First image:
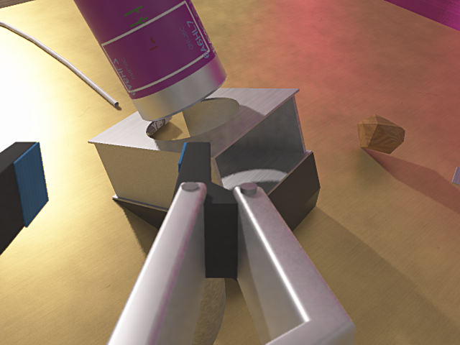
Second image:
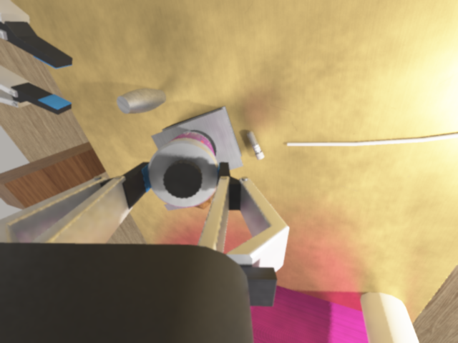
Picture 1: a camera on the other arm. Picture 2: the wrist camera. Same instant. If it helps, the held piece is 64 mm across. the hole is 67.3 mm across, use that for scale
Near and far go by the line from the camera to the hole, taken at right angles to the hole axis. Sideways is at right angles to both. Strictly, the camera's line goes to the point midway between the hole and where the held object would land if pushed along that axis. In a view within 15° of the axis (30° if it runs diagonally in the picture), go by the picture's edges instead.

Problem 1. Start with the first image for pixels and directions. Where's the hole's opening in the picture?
(192, 117)
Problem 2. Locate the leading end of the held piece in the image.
(185, 98)
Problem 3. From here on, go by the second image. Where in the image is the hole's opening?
(195, 150)
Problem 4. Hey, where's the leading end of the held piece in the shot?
(192, 152)
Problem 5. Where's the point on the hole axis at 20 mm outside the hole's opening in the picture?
(193, 154)
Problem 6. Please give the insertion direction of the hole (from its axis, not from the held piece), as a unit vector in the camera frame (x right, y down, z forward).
[0.01, -0.42, 0.91]
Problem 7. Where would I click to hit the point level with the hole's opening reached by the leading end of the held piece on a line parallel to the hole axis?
(194, 149)
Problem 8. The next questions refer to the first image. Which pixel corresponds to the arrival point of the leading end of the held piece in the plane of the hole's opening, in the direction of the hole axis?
(192, 118)
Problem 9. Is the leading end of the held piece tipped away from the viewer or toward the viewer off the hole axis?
toward
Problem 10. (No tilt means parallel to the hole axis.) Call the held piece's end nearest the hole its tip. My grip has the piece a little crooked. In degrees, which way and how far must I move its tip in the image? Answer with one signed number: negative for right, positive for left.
10°
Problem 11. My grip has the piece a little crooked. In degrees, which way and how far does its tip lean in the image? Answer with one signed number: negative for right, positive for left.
-10°
